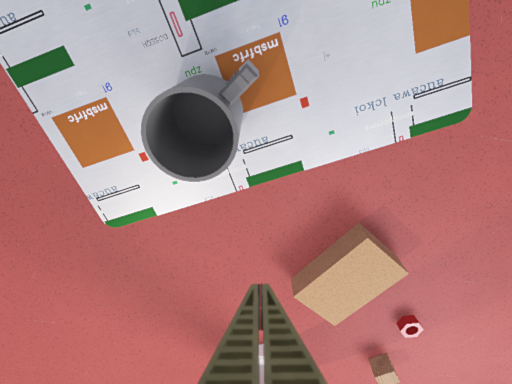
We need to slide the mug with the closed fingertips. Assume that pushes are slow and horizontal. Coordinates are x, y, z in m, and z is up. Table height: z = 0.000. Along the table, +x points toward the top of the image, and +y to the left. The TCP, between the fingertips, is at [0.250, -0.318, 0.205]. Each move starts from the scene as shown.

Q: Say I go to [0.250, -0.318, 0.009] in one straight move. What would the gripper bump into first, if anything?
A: The mug

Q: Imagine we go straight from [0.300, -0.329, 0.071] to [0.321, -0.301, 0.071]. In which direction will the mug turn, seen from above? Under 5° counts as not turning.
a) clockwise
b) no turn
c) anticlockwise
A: c

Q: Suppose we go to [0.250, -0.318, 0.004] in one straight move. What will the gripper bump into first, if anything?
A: The mug

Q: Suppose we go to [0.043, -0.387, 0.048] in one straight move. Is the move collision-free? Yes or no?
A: Yes

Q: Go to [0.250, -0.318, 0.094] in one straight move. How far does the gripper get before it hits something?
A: All the way
